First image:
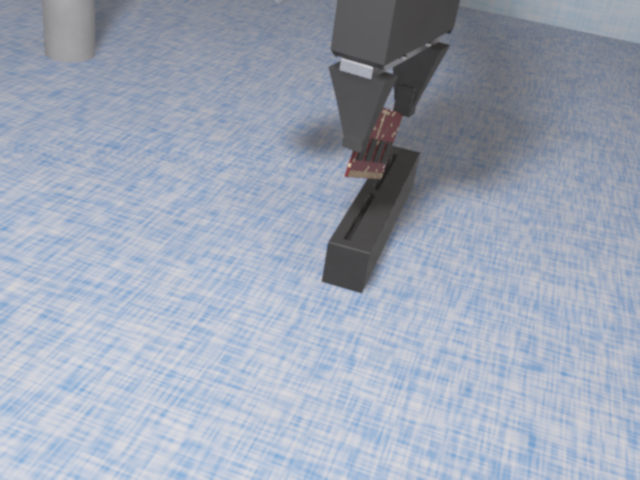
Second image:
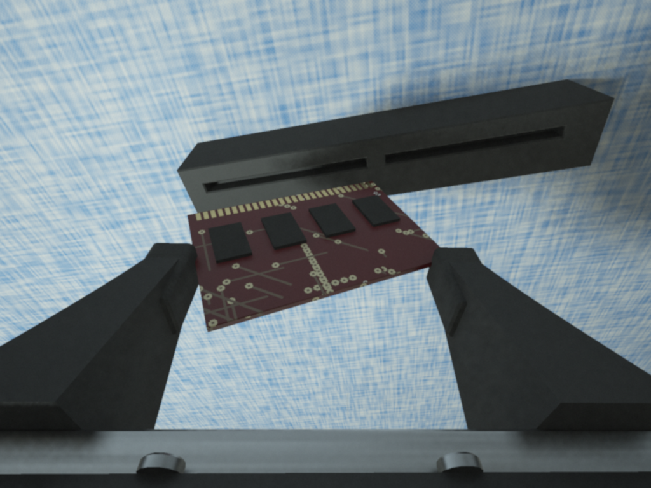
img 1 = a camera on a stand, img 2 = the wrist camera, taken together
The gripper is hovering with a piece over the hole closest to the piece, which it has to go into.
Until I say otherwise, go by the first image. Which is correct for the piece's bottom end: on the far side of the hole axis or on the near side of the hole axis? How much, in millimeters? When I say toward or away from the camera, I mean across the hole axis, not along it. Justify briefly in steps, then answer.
The first image: leading end at (363, 177), hole at (360, 215)
The second image: leading end at (287, 198), hole at (284, 175)
Let g be the gap along the axis, d the offset away from the first image's camera, and s the offset to the right in the first image
s ≈ -2.2 mm
In the first image it looks 21.1 mm out along the axis: 0.88 g + 0.48 d = 21.1
In the second image it looks 2.3 mm across the axis (right is positive): 0.84 d + 0.54 s = 2.3
Solving: g = 21.7 mm, d = 4.2 mm
Final answer: 4.2 mm to the far side
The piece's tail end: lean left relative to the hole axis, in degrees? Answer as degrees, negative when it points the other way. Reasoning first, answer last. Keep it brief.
Leading end at (363, 177)
30 mm back along its center line: (380, 127)
If it were straight, that would be at (372, 129)
The difference has a component of 8.2 px right
At about 1.8 px/mm, that's 8.2 / 1.8 = 4.6 mm
Its tail end leans asin(4.6 / 30) = 9° that way, so its leading end points left
Final answer: -9
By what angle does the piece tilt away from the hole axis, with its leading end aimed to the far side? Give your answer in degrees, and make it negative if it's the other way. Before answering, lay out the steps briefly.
If it were straight, the piece would be seen about 64° from end-on
It's seen about 85° from end-on
Its tail end leans 85 - 64 = 21° to the far side, so its leading end points to the near side
Final answer: -21
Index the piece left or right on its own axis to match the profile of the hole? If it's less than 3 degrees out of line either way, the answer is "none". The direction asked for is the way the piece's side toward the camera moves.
right
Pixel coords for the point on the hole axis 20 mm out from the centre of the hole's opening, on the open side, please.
(366, 184)
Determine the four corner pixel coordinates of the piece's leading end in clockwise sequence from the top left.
(344, 176), (377, 178), (380, 179), (347, 177)
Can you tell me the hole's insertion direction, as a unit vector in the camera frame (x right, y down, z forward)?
[-0.13, 0.85, 0.52]
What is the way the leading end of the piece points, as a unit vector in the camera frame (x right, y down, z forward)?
[-0.32, 0.93, 0.19]
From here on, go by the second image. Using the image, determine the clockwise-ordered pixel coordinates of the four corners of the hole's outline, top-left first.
(203, 184), (366, 158), (367, 167), (207, 192)
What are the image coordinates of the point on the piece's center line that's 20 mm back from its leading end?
(310, 235)
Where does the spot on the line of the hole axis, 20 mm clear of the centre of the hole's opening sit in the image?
(279, 204)
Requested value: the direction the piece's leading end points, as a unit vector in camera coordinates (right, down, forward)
[-0.38, -0.60, 0.70]
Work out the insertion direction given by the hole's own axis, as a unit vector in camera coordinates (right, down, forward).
[-0.01, -0.62, 0.78]
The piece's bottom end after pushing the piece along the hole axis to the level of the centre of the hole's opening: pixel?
(292, 167)
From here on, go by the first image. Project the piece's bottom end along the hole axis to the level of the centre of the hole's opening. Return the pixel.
(357, 211)
